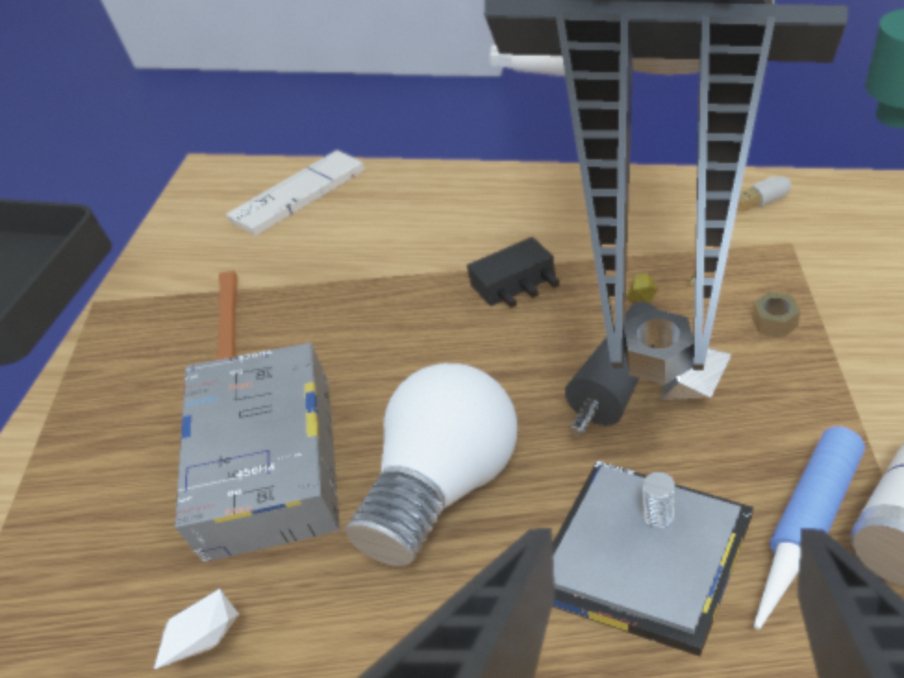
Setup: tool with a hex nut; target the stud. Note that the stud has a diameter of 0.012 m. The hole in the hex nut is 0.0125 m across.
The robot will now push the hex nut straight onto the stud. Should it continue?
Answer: Yes. It's lined up and straight, so slide it straight on.
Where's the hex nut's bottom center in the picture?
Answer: [658, 358]
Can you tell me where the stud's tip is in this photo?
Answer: [658, 484]
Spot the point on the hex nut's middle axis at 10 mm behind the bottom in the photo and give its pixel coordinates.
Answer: [658, 333]
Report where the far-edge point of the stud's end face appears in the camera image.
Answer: [658, 471]
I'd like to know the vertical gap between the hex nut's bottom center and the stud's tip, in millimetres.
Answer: 62.2 mm
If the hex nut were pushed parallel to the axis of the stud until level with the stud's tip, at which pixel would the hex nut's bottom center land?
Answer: [658, 484]
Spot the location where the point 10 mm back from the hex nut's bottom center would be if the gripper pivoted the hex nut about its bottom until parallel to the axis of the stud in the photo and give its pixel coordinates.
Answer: [658, 333]
